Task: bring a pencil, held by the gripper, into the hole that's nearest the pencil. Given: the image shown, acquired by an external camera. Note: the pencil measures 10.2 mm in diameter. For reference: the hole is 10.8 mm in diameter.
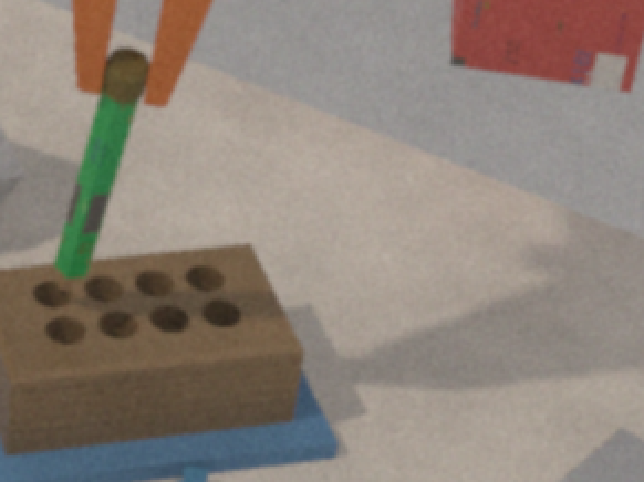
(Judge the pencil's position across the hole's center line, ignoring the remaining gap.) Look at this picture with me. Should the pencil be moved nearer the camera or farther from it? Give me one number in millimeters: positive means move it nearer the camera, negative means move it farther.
-4 mm
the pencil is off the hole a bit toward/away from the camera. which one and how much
toward, 4 mm
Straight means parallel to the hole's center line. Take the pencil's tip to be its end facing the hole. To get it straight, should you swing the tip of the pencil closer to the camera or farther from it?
closer
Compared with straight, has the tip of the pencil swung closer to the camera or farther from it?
farther
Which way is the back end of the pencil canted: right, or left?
It's canted right.
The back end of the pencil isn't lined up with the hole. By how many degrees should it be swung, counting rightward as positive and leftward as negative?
-6°
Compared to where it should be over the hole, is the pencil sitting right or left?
right
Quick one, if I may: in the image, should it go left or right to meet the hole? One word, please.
left
